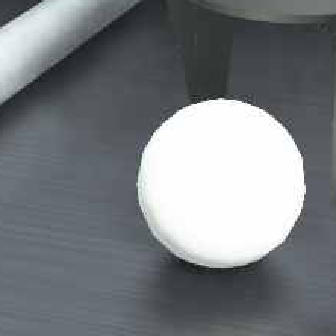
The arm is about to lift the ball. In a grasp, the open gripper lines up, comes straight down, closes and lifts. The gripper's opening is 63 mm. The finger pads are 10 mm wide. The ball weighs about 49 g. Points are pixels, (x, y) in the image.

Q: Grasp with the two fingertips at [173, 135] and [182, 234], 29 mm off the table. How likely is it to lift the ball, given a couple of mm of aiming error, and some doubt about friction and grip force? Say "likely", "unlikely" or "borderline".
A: borderline
